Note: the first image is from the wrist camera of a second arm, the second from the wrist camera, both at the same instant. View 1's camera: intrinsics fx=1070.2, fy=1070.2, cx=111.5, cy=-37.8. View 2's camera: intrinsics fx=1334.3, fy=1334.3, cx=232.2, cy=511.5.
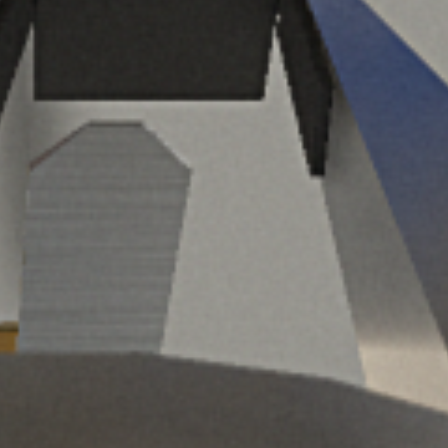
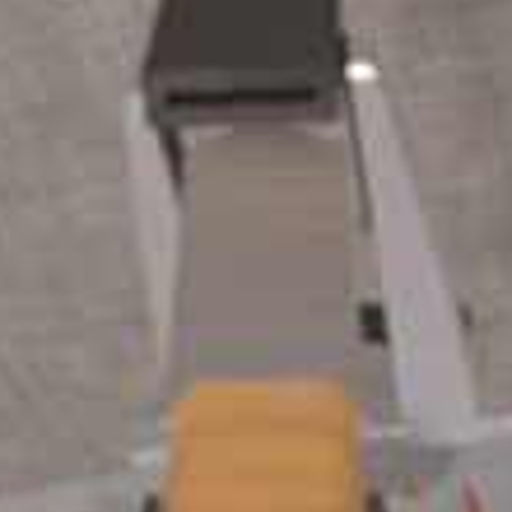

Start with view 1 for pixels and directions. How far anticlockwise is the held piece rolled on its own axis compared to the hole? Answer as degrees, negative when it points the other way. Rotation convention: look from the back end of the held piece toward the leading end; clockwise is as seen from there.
-3
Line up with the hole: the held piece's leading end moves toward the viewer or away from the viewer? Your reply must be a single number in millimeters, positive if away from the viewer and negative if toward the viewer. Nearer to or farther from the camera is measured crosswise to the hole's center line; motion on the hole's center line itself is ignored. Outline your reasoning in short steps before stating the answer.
View 1: leading end at [116, 123], hole at [146, 78]
View 2: leading end at [265, 126], hole at [240, 97]
Let g be the gap along the axis, d the offset away from view 1's camera, and s the offset to the right in view 1
s ≈ -3.7 mm
In view 1 it looks 6.4 mm out along the axis: 0.78 g - 0.62 d - 0.01 s = 6.4
In view 2 it looks 3.6 mm out along the axis: 0.44 g - 0.86 d + 0.27 s = 3.6
Solving: g = 6.6 mm, d = -2.0 mm
So: 2.0
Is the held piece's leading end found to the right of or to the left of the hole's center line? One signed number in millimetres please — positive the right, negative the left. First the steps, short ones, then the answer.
Leading end at [116, 123], hole at [146, 78]
Gap along the axis ≈ 6.5 mm
Pushed straight in, it lands at [118, 86]
Its miss has a component of 27.8 px to the left
Scale that way ≈ 7.47 px/mm
Offset = 27.8 / 7.47 = 3.7 mm
So: -3.7
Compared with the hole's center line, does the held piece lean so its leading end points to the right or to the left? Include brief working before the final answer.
Leading end at [116, 123]
30 mm back along its center line: [98, 275]
If it were straight, that would be at [106, 274]
The difference has a component of 8.4 px to the left
At about 6.6 px/mm, that's 8.4 / 6.6 = 1.3 mm
Its back end leans asin(1.3 / 30) = 2° that way, so its leading end points to the right
So: Right
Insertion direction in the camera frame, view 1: [0.05, -0.84, -0.54]
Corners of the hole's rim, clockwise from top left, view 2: [162, 92], [318, 86], [318, 102], [164, 108]
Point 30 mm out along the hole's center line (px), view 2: [228, 196]
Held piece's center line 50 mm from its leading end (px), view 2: [264, 319]
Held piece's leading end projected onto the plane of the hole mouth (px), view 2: [266, 106]
